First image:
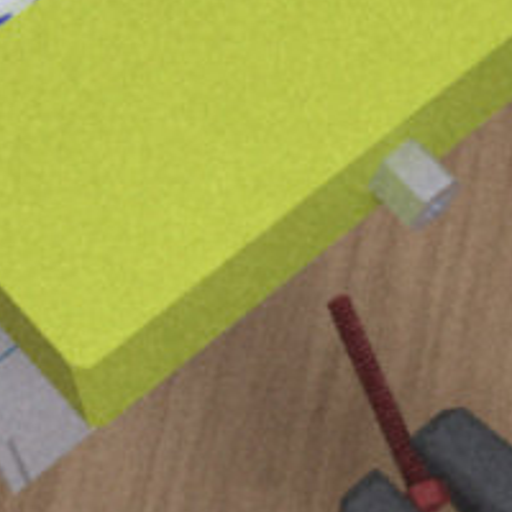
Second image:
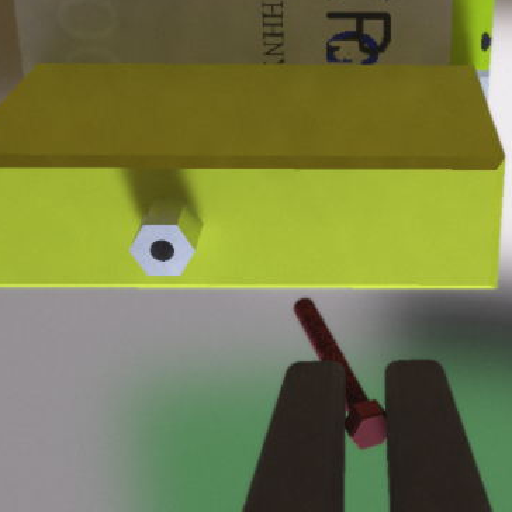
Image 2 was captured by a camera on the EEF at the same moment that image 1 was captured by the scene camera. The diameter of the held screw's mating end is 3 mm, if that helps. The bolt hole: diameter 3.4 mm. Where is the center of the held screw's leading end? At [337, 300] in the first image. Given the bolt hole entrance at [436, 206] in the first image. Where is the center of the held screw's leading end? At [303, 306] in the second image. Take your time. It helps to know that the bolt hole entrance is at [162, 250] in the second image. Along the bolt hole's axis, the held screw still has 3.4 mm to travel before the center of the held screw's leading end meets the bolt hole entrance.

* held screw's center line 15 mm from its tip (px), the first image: [388, 415]
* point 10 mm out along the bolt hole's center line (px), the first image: [493, 262]
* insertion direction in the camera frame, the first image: [-0.66, -0.69, 0.29]
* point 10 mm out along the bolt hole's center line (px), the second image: [147, 290]
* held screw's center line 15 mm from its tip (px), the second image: [338, 371]
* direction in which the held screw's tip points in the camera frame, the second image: [-0.35, -0.34, 0.87]
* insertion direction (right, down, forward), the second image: [-0.01, -0.36, 0.93]
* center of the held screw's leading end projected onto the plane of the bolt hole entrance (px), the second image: [304, 292]
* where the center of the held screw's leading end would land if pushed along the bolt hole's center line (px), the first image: [318, 280]

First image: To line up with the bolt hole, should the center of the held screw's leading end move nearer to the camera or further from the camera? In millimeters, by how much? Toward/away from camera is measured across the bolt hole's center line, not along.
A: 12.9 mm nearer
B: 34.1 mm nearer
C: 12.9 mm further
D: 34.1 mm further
C

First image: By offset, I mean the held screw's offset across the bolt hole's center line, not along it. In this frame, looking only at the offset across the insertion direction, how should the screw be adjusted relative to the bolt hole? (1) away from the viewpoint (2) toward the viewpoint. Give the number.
1

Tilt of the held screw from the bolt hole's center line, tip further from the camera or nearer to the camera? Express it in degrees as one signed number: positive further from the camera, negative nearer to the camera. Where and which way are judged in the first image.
+7

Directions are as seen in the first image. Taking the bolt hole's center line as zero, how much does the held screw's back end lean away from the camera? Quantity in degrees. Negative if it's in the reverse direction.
-7

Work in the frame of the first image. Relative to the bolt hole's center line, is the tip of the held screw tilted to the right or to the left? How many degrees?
19 degrees right

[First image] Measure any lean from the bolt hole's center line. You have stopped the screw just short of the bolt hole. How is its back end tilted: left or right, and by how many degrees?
Left, 19°

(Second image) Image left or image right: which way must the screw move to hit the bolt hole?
Image left
